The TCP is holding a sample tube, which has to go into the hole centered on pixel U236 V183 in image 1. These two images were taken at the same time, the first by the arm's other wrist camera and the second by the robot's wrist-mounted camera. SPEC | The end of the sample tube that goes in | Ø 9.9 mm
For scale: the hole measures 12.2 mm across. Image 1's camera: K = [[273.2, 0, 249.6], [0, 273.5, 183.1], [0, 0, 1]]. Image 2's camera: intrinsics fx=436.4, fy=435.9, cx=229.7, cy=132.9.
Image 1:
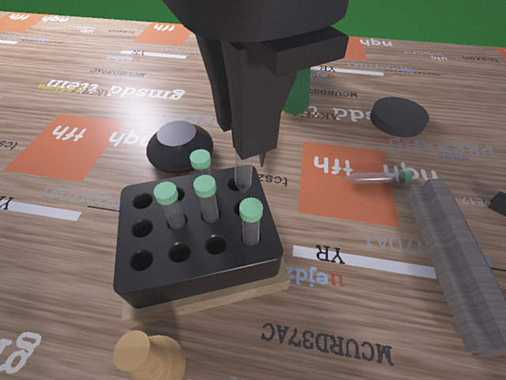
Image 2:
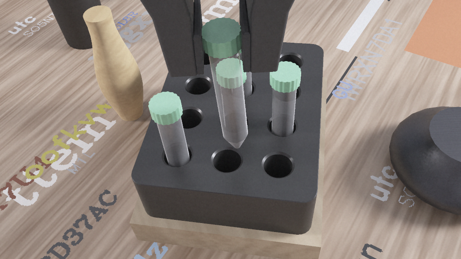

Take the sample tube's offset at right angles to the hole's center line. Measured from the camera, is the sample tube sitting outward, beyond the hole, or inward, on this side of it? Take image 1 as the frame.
Inward
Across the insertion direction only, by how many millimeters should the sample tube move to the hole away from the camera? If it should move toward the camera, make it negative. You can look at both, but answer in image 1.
+16 mm
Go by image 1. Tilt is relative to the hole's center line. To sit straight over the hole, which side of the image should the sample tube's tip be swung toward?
Right
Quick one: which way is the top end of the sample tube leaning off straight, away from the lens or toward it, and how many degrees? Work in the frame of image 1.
Toward the lens, 2°
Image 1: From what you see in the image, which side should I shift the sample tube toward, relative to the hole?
The left
